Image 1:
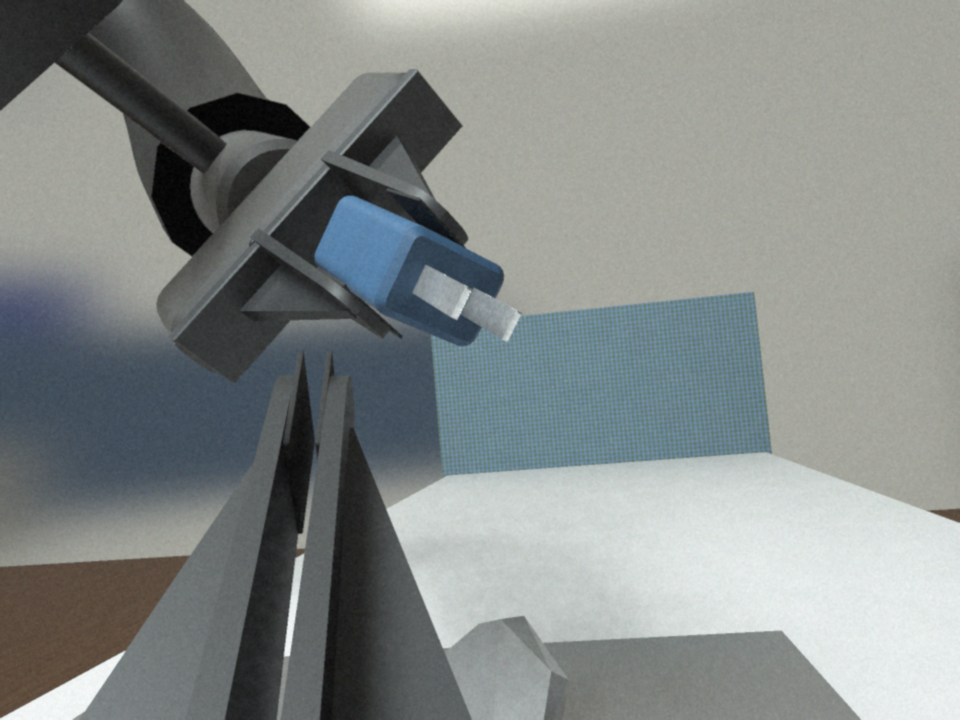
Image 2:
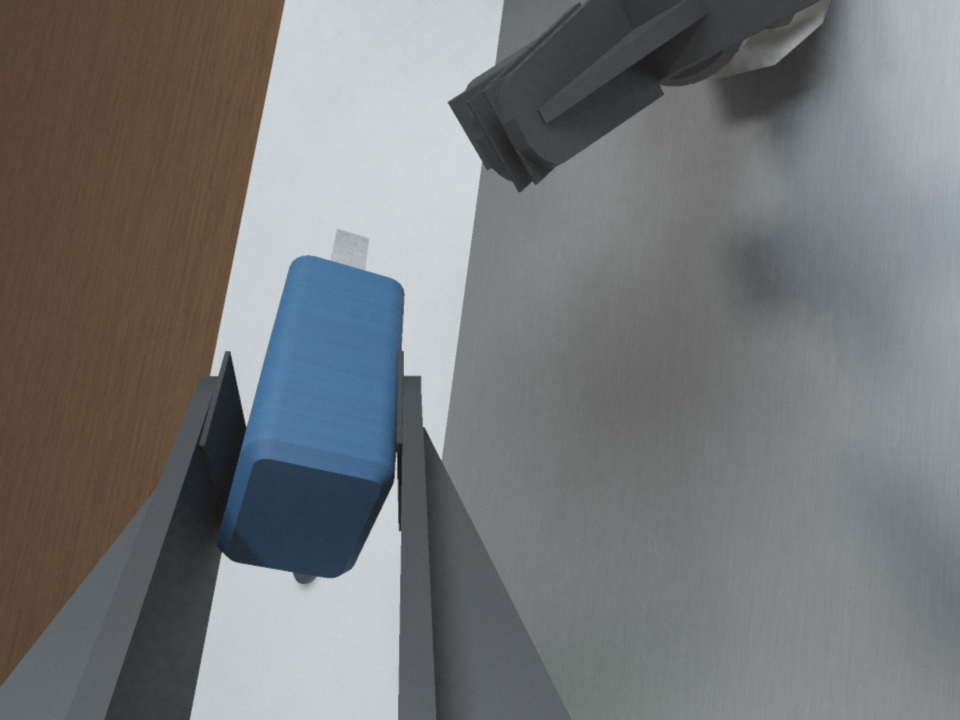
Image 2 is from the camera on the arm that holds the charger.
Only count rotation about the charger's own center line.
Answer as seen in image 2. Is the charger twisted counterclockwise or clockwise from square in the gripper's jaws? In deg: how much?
Clockwise, 18°
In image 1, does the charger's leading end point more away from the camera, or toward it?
Toward
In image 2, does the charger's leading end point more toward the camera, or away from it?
Away
